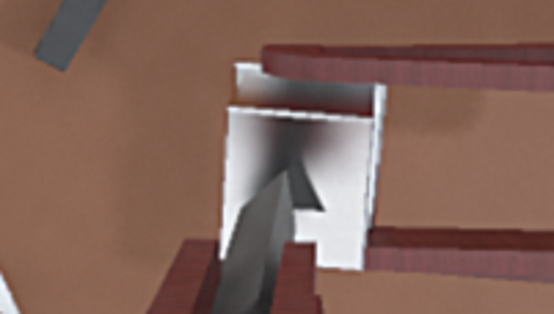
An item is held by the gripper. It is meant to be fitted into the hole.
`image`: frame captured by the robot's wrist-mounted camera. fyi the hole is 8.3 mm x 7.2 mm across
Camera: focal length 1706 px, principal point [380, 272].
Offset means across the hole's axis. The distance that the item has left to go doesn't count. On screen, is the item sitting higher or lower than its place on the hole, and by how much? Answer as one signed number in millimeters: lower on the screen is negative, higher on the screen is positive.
-1.1 mm

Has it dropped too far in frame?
Yes

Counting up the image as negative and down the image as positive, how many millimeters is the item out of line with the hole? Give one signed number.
+1.1 mm

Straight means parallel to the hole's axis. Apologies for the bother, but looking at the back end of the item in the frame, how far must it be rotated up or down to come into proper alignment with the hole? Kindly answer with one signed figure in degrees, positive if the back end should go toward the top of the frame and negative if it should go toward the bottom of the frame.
-2°

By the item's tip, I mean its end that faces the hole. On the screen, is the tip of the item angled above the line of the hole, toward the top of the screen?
No

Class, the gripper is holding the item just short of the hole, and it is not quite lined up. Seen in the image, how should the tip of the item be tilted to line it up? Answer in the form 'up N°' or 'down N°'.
up 2°

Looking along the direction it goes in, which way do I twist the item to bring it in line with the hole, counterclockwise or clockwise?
Twist it 15° counterclockwise.

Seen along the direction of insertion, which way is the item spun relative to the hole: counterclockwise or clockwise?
It's spun clockwise.

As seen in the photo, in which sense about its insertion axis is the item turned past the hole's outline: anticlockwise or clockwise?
clockwise

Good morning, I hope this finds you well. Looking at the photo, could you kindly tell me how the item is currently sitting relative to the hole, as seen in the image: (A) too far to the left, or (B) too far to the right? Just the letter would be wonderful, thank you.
A
